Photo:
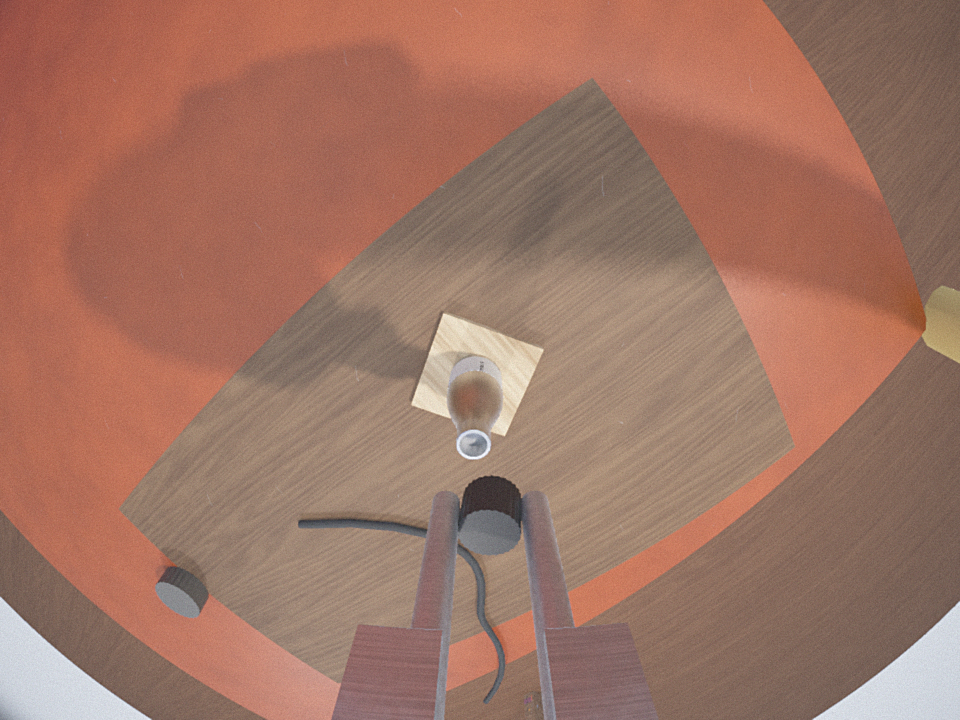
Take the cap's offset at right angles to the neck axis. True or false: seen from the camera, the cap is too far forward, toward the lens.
True
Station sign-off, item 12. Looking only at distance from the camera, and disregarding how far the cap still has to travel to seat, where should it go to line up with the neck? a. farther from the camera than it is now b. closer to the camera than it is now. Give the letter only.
a
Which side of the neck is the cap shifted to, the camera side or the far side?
The camera side, 1.5 mm.
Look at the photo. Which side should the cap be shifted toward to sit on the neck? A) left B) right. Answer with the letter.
A
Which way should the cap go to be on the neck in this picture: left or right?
left
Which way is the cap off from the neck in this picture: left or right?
right
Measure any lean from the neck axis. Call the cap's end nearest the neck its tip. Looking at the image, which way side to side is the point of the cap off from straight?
Right
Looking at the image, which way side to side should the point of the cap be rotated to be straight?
Left
